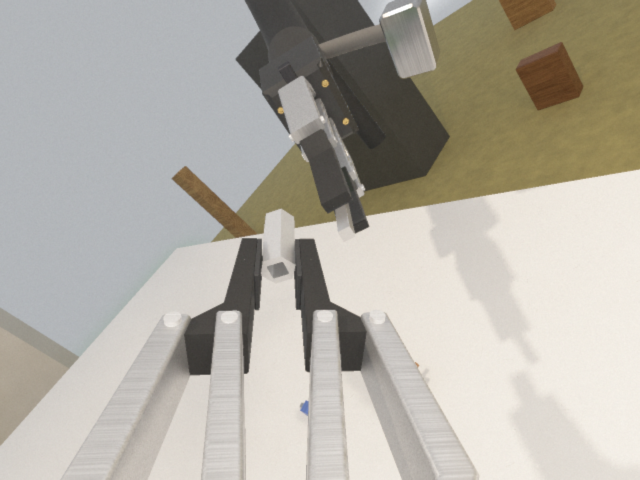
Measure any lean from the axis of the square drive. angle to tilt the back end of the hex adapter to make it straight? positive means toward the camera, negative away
+8°
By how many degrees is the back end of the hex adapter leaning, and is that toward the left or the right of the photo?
2°, toward the right.
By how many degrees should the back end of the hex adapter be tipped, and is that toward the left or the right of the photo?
2°, toward the left.
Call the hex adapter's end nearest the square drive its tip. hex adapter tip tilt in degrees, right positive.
-2
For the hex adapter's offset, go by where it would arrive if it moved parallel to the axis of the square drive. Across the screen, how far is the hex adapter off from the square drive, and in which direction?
30.7 mm to the left
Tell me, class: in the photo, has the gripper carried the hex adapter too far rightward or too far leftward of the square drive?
It has carried it too far leftward.
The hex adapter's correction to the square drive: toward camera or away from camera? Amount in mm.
Away from camera, 10.9 mm.
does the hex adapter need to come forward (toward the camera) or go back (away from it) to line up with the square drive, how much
back, 10.9 mm
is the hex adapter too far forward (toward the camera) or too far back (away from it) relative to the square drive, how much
too far forward, 10.9 mm
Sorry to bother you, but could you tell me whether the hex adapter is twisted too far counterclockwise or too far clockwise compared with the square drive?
Clockwise
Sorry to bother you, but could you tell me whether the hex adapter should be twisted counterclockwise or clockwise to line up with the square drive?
Counterclockwise
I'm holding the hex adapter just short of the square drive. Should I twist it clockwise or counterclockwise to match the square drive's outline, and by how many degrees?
Counterclockwise, 10 degrees.
